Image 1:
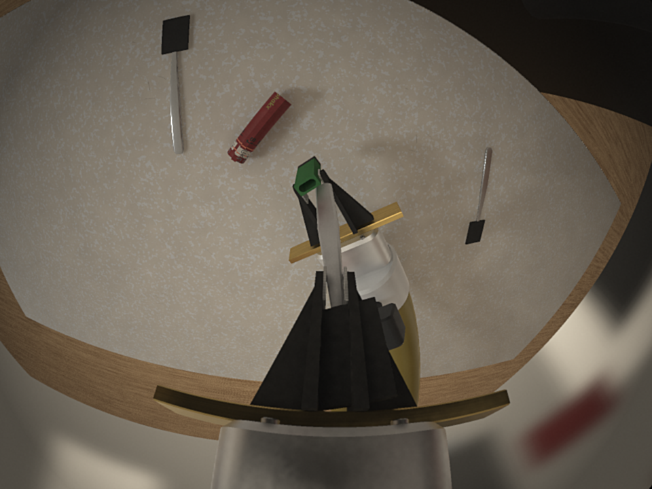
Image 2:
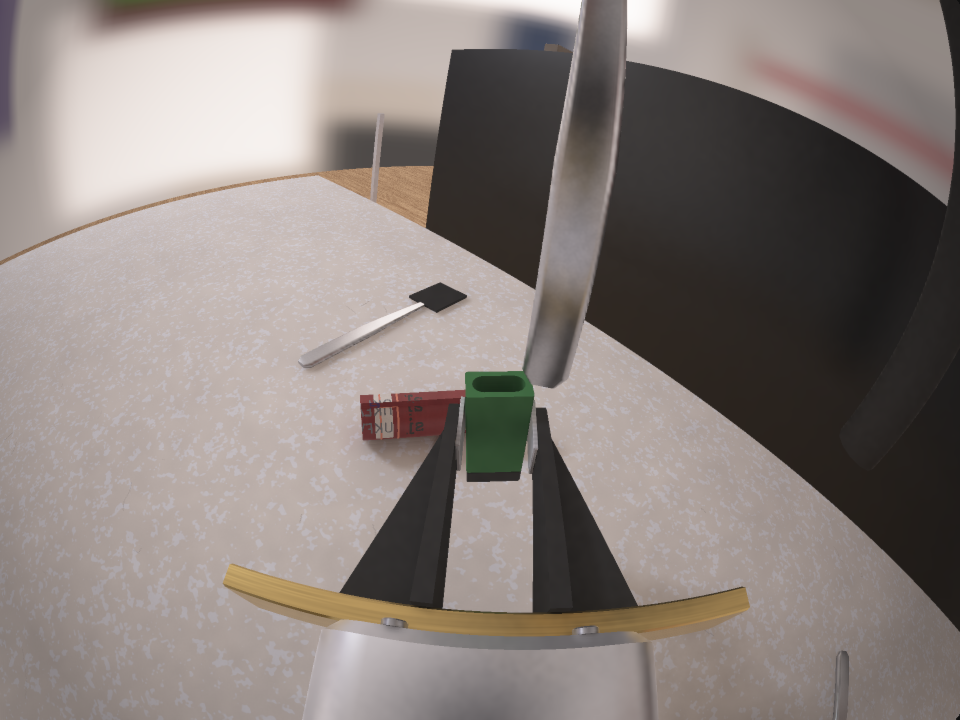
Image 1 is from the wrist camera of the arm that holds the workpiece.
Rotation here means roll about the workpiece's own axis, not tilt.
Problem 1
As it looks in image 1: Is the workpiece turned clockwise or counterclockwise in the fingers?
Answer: Counterclockwise
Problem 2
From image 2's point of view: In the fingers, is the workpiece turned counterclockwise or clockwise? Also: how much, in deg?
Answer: 18 degrees counterclockwise
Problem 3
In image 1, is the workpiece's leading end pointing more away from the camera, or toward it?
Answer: Away
